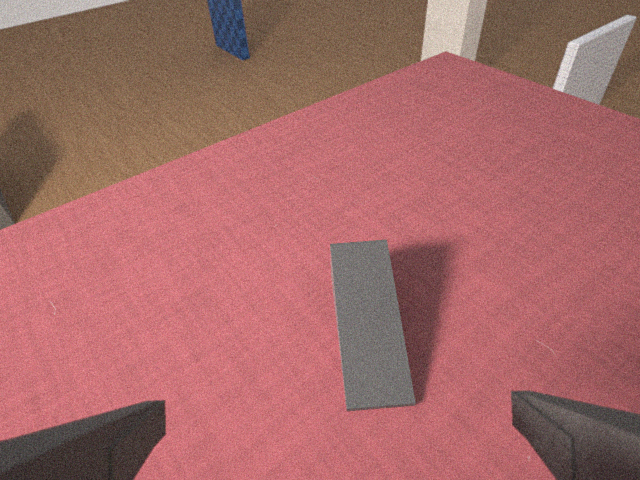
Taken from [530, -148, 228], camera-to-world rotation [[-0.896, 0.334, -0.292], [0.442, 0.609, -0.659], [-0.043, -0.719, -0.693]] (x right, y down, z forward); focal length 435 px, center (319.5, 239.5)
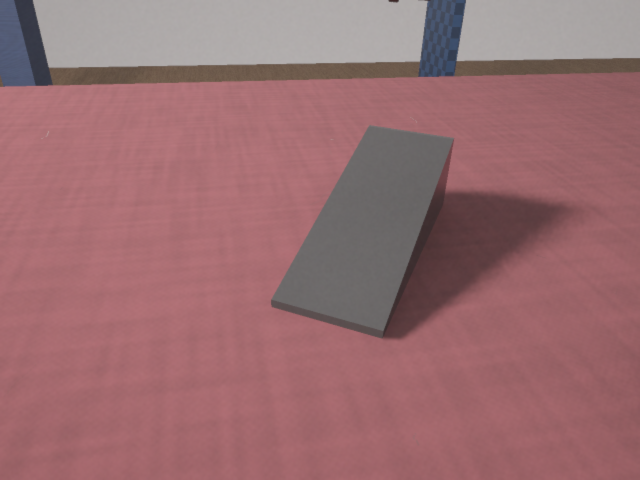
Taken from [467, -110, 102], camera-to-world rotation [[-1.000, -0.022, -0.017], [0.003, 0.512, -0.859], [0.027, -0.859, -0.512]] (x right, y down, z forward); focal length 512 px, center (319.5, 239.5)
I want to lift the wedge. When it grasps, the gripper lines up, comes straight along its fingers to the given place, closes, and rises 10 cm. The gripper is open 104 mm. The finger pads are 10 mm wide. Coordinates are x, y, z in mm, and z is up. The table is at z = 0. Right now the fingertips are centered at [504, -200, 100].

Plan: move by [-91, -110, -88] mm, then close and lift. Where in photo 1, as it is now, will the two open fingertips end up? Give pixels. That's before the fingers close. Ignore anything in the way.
[305, 268] and [461, 263]

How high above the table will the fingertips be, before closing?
12 mm

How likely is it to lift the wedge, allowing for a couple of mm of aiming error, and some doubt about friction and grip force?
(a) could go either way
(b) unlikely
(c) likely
c
